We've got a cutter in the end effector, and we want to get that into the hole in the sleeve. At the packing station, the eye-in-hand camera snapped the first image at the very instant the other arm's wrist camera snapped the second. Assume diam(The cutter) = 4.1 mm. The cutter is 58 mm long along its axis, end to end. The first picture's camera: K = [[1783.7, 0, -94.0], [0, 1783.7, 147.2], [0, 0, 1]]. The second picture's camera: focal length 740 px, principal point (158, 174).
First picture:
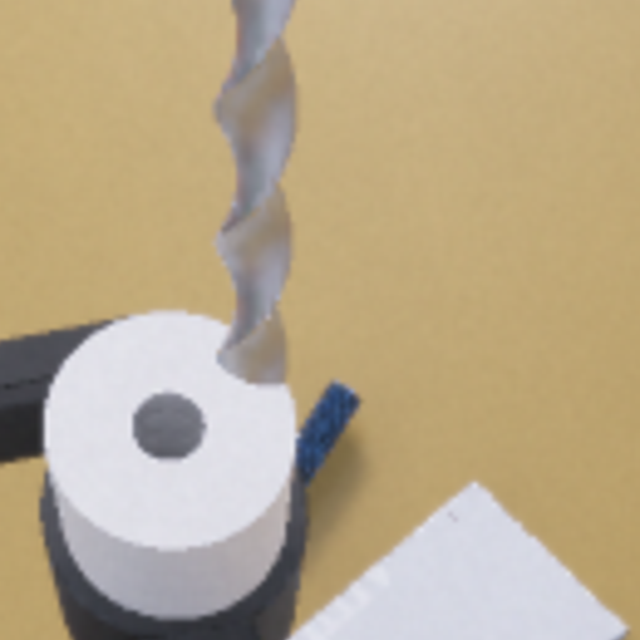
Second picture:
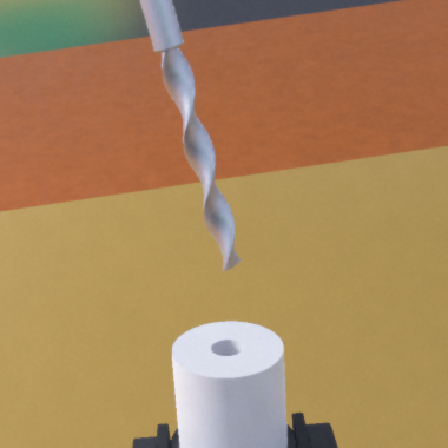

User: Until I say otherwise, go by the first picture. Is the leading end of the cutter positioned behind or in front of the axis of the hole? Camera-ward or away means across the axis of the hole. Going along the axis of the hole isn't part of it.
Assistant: In front
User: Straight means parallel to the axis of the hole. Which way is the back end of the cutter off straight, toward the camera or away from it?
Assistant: Away from the camera, by 12°.
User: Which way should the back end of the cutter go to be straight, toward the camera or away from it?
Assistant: Toward the camera, by 12°.
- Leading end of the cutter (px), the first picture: (251, 370)
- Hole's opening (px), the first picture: (168, 426)
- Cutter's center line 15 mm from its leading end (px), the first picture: (254, 202)
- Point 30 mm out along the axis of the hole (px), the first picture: (157, 201)
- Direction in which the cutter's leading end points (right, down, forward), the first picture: [0.13, 0.67, 0.73]
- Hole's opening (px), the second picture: (227, 347)
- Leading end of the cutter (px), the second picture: (231, 264)
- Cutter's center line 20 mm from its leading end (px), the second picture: (194, 133)
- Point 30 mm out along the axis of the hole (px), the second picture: (214, 143)
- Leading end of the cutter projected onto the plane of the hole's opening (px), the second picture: (235, 331)
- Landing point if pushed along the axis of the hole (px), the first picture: (247, 437)
